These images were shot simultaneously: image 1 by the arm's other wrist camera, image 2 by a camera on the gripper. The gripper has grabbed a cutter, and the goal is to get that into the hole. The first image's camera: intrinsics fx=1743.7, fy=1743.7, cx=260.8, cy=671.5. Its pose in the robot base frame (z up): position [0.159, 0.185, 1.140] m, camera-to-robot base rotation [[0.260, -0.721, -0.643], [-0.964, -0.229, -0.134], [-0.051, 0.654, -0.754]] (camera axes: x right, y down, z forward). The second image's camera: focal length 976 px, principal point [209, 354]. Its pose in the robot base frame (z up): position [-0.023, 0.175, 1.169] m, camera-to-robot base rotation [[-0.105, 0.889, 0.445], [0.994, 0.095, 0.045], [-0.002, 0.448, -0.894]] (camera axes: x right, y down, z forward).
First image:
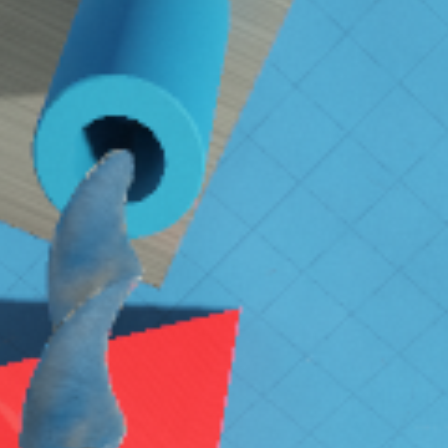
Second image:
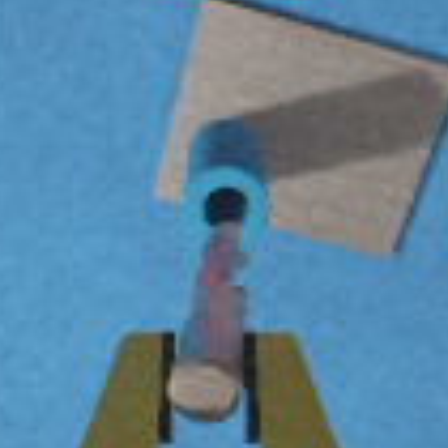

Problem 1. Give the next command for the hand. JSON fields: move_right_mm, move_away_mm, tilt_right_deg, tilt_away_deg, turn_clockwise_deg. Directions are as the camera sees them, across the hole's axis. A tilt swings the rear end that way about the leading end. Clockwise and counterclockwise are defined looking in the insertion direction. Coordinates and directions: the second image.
{"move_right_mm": 0.1, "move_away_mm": -3.5, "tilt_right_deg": 3, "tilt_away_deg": 7, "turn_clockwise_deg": 0}
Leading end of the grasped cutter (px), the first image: [107, 185]
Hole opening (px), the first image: [118, 160]
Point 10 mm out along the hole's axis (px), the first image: [109, 195]
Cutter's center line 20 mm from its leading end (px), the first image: [93, 281]
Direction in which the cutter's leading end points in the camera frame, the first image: [0.02, -0.74, 0.67]
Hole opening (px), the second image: [226, 209]
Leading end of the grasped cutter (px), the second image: [227, 241]
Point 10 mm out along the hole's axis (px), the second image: [227, 222]
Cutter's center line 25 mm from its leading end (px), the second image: [223, 267]
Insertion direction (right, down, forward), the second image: [0.00, -0.45, 0.89]
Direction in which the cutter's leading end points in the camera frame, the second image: [0.05, -0.34, 0.94]
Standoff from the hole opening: 14.6 mm
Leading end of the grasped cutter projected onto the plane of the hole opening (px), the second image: [226, 222]
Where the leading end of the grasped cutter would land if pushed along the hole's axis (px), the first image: [120, 135]
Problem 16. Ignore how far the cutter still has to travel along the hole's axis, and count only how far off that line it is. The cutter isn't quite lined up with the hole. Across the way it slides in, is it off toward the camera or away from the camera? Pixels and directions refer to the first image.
toward
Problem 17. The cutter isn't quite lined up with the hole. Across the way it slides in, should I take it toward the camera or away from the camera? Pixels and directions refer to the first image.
away
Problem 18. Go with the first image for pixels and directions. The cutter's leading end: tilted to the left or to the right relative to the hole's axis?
Left
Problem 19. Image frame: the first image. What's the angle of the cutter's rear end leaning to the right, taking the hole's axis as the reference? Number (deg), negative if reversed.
4
